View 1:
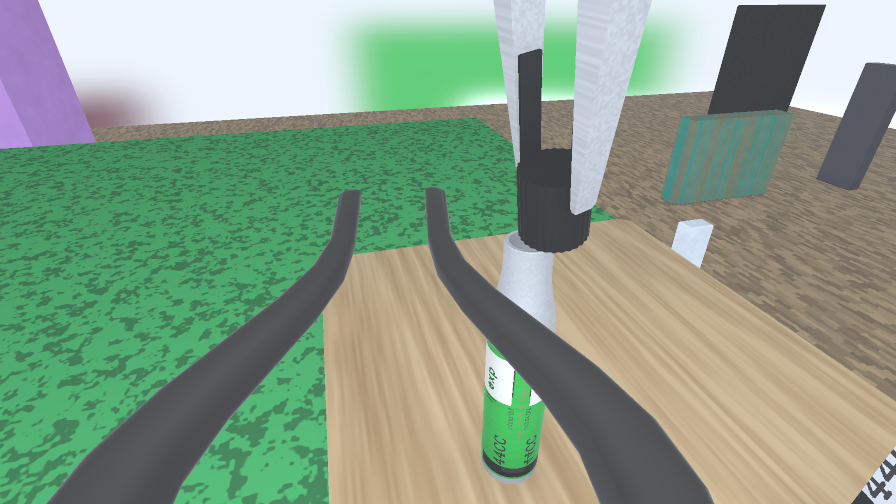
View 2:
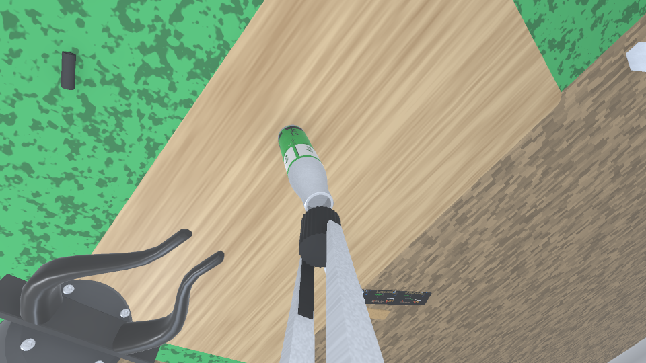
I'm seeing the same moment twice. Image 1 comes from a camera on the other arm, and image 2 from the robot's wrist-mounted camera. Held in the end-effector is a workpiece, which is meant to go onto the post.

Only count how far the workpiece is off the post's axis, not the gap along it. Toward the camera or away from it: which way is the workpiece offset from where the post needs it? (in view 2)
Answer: Away
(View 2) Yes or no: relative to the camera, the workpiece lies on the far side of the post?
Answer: Yes
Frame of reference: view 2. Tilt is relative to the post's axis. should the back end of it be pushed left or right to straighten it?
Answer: right
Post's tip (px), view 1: [529, 240]
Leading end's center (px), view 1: [552, 230]
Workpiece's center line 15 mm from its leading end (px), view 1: [554, 193]
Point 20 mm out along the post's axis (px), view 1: [534, 188]
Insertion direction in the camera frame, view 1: [0.01, 0.87, 0.49]
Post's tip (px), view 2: [319, 205]
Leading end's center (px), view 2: [321, 222]
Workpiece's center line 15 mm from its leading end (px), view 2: [321, 238]
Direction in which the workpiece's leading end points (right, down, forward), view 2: [0.00, -0.48, 0.87]
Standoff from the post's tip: 6.5 mm
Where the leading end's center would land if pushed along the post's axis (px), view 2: [318, 216]
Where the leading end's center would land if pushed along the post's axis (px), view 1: [550, 246]
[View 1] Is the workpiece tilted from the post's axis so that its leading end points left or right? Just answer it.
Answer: Right
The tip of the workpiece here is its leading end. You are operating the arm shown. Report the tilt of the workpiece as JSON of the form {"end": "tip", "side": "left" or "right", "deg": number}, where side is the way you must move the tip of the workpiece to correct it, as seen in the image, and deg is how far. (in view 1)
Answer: {"end": "tip", "side": "left", "deg": 4}
